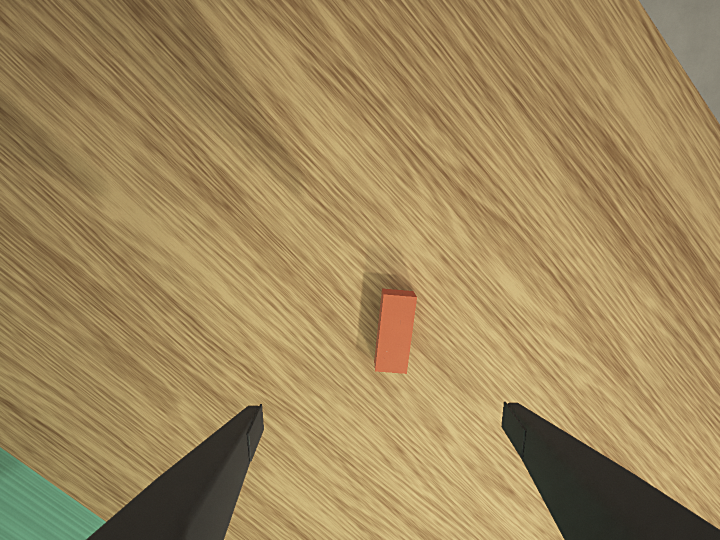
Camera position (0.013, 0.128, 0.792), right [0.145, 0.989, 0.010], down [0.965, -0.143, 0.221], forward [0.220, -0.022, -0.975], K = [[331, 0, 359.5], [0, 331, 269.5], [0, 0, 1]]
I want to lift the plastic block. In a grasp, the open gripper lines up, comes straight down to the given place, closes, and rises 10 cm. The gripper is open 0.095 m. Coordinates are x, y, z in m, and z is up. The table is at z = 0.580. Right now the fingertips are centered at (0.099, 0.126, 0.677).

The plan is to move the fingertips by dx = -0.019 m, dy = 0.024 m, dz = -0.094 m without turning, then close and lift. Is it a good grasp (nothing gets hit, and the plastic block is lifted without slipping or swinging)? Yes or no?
Yes

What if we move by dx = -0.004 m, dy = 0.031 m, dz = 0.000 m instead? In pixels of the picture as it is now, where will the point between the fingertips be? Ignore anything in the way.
(461, 396)

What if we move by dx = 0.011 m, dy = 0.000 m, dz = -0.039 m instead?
(380, 385)

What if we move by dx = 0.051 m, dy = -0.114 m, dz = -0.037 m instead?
(183, 481)

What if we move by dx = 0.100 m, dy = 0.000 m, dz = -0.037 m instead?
(400, 525)

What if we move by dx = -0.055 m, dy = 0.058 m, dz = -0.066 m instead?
(465, 237)

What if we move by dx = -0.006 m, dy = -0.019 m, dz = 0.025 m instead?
(326, 456)

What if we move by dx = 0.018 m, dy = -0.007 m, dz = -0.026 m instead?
(368, 414)
